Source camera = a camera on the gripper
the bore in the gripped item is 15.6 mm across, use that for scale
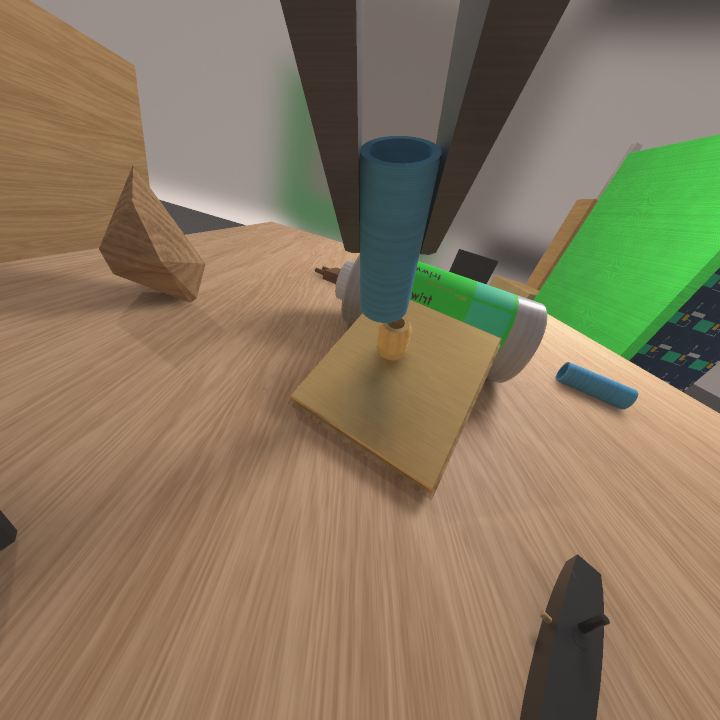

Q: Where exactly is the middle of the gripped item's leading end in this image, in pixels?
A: (383, 305)
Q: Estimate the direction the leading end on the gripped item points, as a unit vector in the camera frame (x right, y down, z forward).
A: [0.01, 0.55, 0.84]
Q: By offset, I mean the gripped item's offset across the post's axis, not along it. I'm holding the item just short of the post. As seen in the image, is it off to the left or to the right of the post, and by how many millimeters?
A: To the left, 6.2 mm
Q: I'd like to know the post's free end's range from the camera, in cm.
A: 11.5 cm
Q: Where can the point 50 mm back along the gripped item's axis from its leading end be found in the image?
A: (399, 155)
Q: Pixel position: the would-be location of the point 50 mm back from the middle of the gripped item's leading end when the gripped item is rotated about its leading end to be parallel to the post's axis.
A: (399, 155)
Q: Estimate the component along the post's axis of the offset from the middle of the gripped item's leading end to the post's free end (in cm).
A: 0.99 cm
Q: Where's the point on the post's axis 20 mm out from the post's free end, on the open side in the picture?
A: (402, 286)
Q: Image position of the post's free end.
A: (396, 322)
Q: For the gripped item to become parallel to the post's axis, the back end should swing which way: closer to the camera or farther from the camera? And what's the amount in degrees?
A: 0°
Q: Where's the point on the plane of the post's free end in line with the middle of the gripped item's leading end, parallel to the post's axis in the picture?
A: (382, 322)
